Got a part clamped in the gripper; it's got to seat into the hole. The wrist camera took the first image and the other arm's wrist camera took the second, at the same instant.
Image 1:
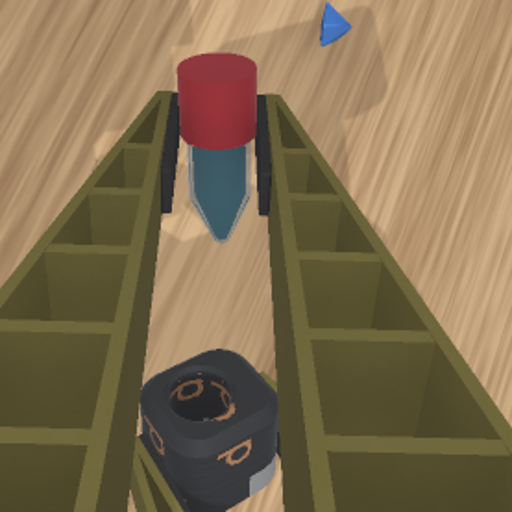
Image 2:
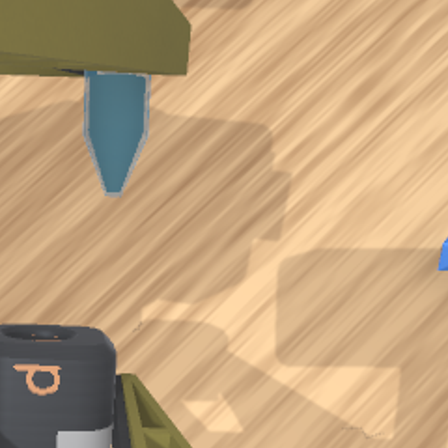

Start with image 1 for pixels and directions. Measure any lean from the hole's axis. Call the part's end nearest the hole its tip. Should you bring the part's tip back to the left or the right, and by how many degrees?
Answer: The left, 2°
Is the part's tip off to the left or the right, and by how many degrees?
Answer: The right, 2°
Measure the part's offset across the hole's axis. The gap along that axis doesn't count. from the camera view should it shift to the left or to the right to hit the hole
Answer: to the left
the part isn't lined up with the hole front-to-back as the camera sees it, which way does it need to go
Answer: forward, toward the camera
